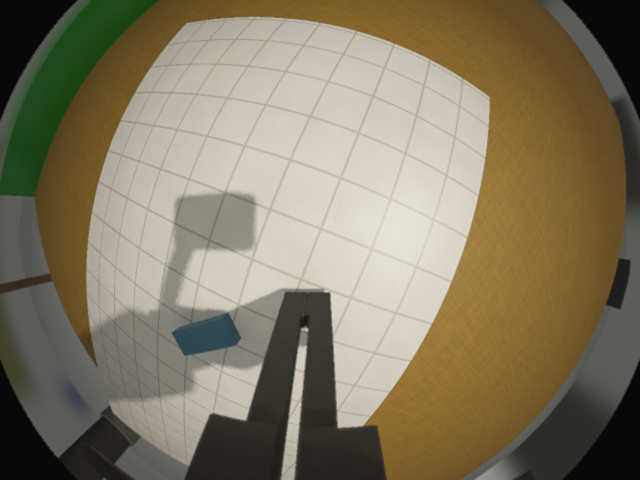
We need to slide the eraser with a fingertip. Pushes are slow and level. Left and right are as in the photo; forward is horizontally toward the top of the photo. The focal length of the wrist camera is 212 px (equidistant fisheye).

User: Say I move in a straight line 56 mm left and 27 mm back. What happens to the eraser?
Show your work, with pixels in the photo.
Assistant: The push goes from [308, 299] to [228, 331].
In the photo, it goes mostly left.
The center of mass is at [204, 336].
The push's line passes through the center of mass.
Pushing left, through the center of mass, slides it with almost no turn.
Answer: It slides along with almost no turn.
